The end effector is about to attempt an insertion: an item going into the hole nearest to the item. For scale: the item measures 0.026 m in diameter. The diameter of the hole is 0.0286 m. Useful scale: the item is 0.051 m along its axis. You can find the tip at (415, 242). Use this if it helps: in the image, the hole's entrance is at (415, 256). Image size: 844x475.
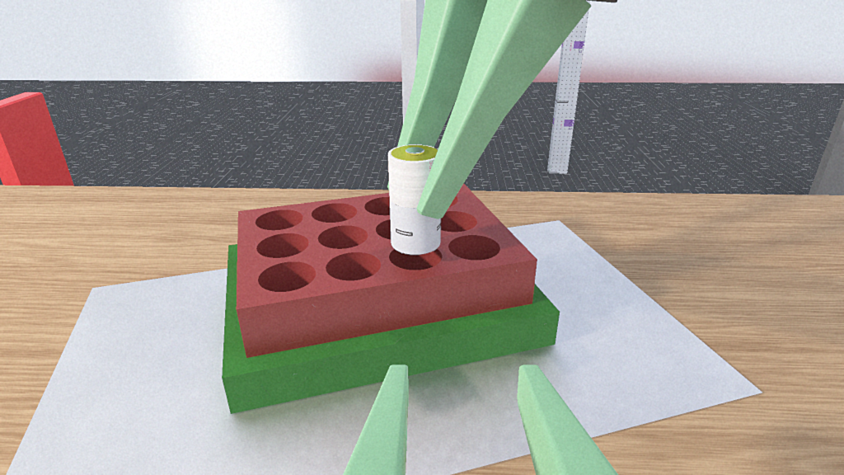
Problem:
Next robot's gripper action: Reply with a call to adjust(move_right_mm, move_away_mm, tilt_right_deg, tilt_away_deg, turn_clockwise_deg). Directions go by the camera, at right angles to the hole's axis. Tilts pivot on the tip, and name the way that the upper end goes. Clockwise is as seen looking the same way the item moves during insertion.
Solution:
adjust(-0.2, 0.3, 0, 0, 0)
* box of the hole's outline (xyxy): [389, 243, 442, 270]
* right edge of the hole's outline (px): (442, 255)
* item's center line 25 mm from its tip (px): (415, 199)
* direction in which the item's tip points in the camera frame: [0.00, 0.88, 0.47]
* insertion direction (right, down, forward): [0.00, 0.88, 0.47]
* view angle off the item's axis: 61°
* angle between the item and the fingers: 26°
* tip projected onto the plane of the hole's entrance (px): (415, 256)
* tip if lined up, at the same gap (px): (415, 242)
